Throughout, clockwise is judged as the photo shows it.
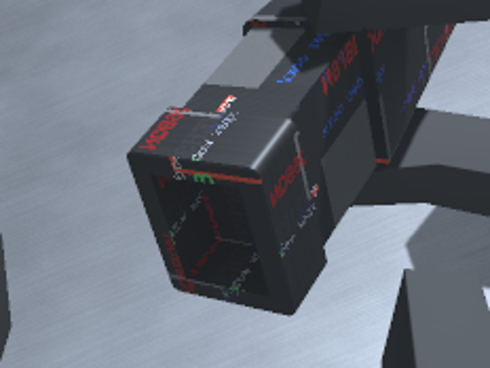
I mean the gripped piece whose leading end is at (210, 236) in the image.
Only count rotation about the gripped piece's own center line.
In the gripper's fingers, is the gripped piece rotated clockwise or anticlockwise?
anticlockwise
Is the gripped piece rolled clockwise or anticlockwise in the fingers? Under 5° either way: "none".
anticlockwise
